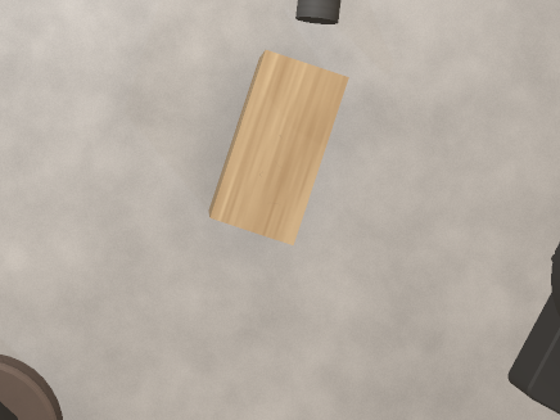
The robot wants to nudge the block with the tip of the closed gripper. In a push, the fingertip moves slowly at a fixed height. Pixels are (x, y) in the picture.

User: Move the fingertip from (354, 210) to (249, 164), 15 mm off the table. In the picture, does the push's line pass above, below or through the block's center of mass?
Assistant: Below it

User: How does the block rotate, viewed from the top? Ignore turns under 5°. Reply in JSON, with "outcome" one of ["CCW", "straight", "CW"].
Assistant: {"outcome": "CW"}
